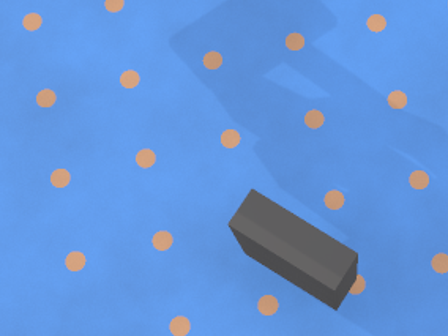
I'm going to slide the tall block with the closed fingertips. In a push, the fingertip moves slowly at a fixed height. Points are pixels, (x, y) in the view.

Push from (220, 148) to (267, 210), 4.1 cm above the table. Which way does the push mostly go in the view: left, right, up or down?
down

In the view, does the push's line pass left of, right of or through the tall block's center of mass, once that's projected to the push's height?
Through it

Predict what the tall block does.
It slides along with almost no turn.
